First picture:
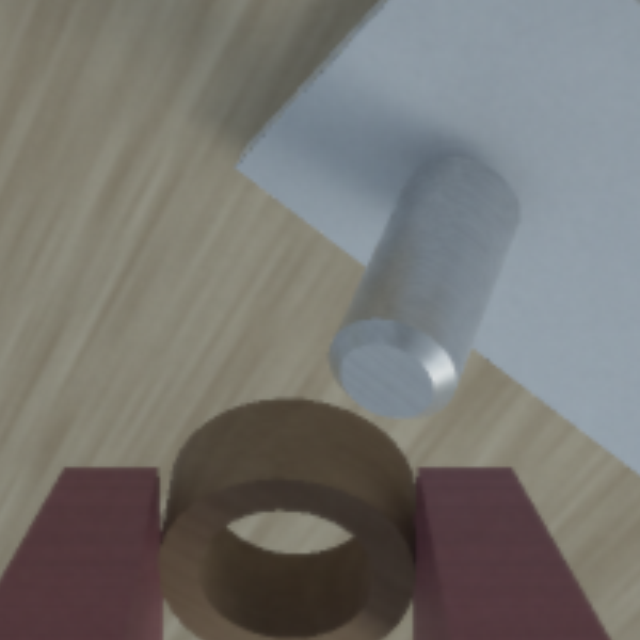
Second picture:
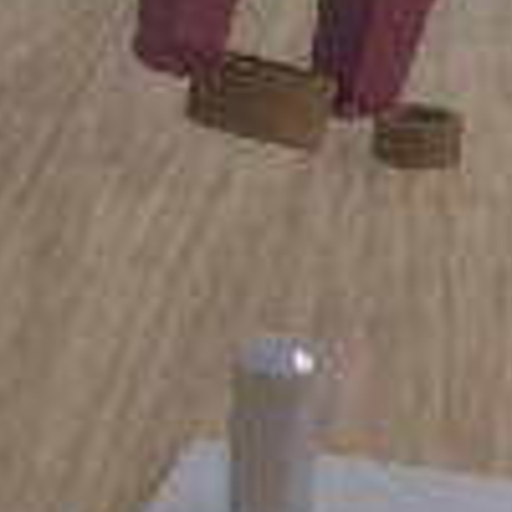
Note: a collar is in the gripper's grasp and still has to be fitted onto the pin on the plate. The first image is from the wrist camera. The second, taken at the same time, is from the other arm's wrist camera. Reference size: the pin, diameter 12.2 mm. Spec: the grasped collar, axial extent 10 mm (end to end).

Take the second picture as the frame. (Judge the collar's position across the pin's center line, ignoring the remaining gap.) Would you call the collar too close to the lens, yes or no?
No
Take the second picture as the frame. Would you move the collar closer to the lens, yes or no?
Yes
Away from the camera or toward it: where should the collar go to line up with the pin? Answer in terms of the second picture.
Toward it
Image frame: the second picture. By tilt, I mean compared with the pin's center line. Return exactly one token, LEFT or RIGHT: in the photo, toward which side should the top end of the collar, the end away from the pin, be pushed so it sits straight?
LEFT
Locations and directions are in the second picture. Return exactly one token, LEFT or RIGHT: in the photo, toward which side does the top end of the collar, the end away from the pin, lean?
RIGHT
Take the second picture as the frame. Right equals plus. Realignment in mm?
4 mm
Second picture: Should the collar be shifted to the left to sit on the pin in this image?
No
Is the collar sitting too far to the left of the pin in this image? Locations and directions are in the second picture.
Yes
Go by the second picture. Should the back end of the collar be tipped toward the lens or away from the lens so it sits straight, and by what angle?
Toward the lens, 10°
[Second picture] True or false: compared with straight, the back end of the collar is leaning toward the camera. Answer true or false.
false
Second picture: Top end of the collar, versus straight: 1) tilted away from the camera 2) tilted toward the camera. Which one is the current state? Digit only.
1
